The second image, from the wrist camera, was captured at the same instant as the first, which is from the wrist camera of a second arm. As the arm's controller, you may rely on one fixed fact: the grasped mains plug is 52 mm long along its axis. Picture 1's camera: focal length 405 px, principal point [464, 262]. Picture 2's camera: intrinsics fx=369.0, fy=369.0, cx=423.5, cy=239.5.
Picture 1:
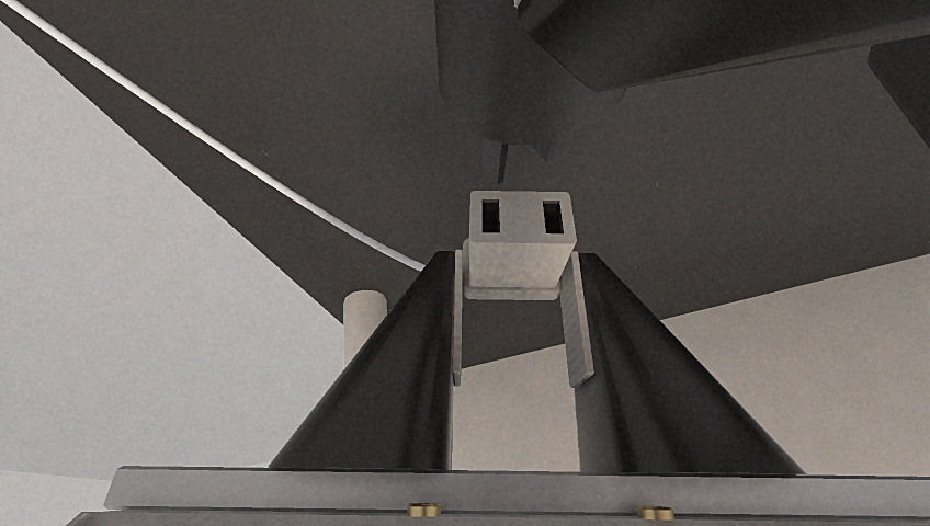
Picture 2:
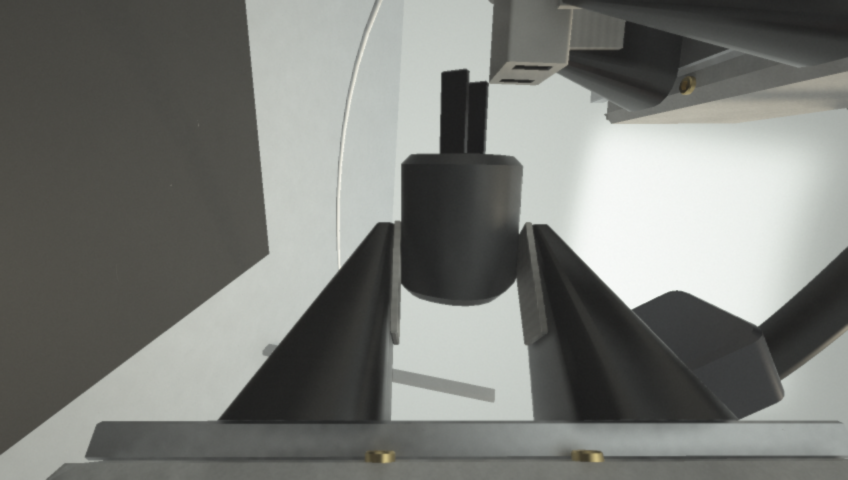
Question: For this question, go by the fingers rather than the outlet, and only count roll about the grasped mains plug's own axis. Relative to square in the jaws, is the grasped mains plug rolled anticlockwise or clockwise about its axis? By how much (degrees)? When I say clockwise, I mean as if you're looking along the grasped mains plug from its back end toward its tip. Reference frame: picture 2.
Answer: Anticlockwise, 30°

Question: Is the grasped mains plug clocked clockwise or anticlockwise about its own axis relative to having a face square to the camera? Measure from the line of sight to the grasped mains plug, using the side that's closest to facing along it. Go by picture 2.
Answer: Anticlockwise

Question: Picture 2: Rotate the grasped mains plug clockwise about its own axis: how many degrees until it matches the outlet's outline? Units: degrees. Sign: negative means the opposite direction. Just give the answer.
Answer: +30

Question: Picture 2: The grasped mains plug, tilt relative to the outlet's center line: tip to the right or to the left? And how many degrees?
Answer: Left, 1°

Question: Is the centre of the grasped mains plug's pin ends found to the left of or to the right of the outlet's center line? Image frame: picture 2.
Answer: Left

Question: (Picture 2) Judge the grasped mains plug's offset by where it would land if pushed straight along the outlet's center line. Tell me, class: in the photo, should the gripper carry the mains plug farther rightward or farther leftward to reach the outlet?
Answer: It should carry it farther rightward.

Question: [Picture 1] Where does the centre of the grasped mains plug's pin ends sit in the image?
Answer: [517, 163]

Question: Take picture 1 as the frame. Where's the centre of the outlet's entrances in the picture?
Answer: [521, 216]

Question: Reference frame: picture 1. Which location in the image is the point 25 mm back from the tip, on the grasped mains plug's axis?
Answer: [535, 58]

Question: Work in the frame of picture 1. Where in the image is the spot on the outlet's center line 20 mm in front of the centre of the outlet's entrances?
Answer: [538, 142]

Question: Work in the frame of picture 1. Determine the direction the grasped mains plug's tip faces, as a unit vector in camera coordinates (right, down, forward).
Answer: [-0.01, 0.49, 0.87]

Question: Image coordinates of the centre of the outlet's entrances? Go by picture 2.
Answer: [524, 74]

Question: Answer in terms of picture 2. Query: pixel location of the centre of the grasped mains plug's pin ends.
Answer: [466, 76]

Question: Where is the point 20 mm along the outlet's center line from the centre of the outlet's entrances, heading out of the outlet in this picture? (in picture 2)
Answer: [517, 161]

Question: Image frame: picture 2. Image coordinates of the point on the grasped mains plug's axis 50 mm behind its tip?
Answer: [459, 278]

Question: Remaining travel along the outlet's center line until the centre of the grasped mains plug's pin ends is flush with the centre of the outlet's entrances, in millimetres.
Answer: 0.7 mm

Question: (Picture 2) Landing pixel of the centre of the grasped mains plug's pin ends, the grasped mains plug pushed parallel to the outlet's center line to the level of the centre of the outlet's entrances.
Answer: [466, 73]

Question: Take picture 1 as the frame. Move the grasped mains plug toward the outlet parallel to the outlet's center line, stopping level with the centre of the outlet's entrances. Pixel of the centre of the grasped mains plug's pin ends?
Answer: [516, 166]

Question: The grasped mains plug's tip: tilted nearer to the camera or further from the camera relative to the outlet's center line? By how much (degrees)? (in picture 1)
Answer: Further, 1°
